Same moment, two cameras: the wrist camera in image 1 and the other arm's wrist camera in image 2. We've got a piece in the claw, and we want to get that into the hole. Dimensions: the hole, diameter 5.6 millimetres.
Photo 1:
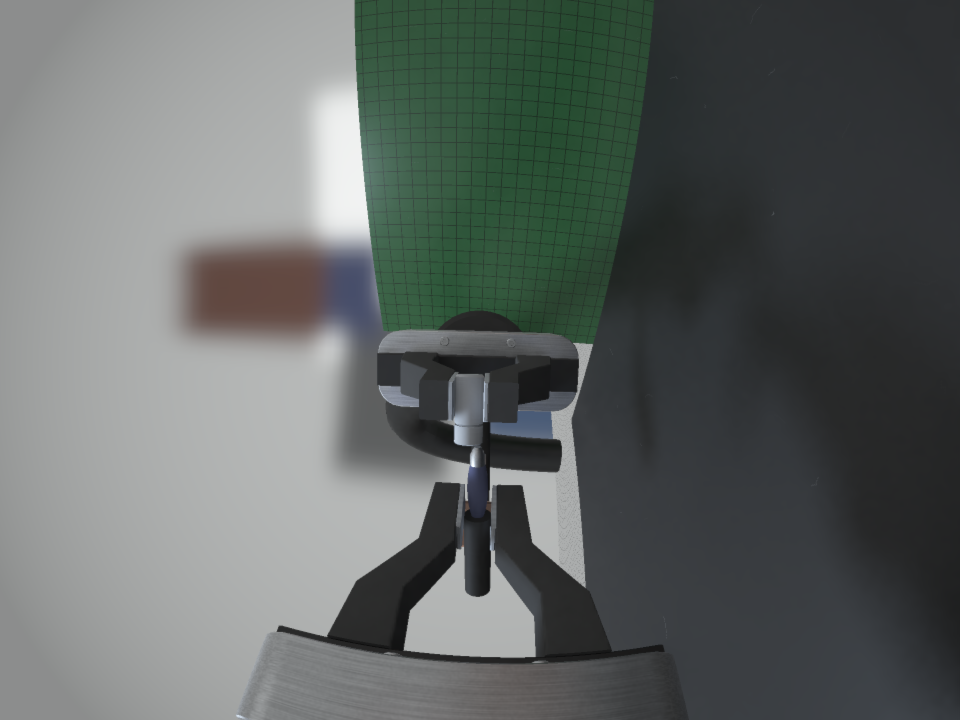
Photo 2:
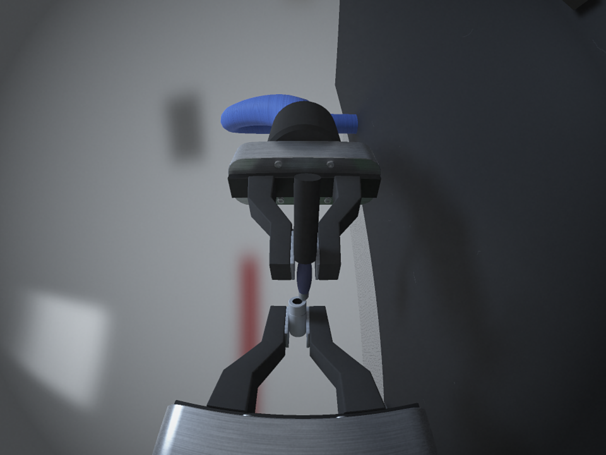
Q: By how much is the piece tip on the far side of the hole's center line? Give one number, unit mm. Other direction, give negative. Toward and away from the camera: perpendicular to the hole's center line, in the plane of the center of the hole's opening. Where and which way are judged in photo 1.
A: 0.6
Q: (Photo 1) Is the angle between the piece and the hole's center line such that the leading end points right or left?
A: left
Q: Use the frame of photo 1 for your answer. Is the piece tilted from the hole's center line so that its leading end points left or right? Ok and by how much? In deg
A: 2° left
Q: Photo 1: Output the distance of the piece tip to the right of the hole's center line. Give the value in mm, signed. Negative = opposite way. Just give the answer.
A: 3.3
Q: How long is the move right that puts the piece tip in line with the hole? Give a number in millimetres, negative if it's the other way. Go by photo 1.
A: -3.3
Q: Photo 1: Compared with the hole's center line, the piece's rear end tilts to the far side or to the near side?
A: far side
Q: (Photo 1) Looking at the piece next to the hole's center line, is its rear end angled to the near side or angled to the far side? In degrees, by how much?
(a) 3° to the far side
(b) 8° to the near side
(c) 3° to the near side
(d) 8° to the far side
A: d
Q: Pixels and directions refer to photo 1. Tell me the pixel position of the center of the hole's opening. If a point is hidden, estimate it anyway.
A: [468, 442]
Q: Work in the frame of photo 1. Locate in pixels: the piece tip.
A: [477, 446]
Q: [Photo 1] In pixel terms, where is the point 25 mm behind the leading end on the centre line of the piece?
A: [477, 507]
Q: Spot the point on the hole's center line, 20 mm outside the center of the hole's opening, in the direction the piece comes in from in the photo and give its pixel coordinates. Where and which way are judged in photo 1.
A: [466, 495]
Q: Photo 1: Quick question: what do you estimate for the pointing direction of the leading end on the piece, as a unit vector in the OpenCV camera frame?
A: [0.00, -0.99, -0.16]
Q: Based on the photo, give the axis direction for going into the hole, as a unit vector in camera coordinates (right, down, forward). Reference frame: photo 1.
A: [0.03, -1.00, -0.01]
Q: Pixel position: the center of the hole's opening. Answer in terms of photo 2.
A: [297, 301]
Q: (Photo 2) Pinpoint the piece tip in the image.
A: [303, 299]
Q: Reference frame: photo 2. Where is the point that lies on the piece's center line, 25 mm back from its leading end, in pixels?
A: [304, 263]
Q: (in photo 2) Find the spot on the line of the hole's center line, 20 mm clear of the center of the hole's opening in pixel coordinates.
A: [297, 269]
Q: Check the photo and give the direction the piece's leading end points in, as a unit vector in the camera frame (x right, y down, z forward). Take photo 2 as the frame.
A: [-0.02, 0.88, 0.48]
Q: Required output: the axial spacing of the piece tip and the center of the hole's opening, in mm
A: 1.5
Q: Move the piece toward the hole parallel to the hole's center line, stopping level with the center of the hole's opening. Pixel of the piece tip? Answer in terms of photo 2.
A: [303, 302]
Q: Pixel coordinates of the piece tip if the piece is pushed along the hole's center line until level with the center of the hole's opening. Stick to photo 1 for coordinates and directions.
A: [477, 442]
